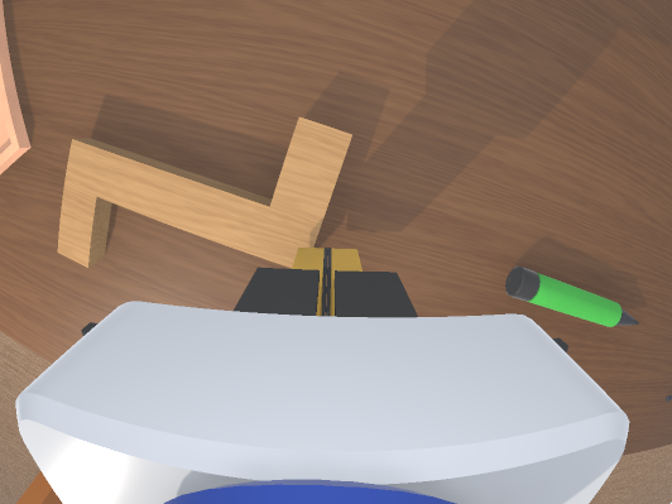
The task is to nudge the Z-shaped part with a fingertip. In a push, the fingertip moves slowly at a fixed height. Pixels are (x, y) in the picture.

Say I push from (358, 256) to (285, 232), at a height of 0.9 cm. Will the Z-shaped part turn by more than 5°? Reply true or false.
false

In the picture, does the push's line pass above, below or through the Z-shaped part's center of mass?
Through it

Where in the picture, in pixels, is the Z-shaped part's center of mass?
(181, 198)
